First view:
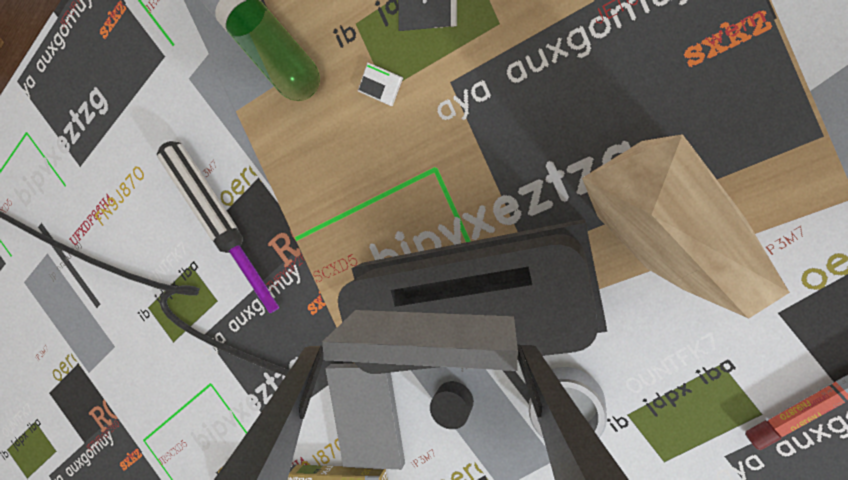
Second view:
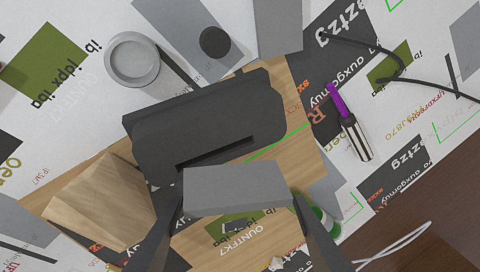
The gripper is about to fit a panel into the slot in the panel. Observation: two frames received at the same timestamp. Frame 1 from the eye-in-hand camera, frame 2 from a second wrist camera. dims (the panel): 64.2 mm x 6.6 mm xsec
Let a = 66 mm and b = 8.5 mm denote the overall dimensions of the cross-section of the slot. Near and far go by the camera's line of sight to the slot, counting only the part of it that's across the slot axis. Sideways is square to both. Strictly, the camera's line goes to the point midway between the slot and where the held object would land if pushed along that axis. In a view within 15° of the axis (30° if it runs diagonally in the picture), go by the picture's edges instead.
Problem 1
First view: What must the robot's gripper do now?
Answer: Tilt the panel's rear end 9 deg to the left and 3 deg toward the bottom of the picture, pivoting on its leading end. Roll it 13 deg anticlockwise, as seen from its rear end. Shift the panel 3 mm to the right and 6 mm toward the top of the picture. Then guide it straight in.
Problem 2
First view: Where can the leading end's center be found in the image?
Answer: (432, 321)
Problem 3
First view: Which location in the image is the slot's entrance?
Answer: (458, 287)
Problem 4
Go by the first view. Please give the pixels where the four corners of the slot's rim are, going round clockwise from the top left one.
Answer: (390, 289), (528, 266), (532, 285), (394, 306)
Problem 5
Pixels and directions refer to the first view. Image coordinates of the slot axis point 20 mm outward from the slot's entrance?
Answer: (447, 299)
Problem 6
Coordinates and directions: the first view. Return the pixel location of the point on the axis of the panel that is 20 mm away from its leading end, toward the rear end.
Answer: (425, 336)
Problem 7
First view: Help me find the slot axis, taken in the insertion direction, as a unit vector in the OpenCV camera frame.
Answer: [0.30, -0.17, 0.94]
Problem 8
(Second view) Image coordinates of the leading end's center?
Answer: (230, 167)
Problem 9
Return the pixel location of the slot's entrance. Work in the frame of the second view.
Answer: (215, 154)
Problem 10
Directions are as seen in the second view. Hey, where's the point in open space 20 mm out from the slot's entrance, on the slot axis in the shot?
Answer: (222, 168)
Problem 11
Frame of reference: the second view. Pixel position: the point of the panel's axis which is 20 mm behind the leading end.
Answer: (234, 186)
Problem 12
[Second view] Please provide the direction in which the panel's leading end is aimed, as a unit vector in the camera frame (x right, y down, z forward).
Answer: [-0.16, -0.52, 0.84]
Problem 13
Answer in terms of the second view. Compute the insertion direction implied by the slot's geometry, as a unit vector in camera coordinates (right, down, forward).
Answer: [-0.31, -0.46, 0.83]
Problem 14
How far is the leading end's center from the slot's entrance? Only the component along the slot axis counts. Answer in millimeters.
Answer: 30 mm
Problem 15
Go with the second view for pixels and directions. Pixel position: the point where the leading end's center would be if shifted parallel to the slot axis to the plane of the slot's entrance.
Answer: (219, 146)
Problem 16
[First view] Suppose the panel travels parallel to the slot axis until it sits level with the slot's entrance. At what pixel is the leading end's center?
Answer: (450, 300)
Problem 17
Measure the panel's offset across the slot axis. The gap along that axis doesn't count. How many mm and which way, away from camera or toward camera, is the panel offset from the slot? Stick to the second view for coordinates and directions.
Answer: 5 mm toward the camera.
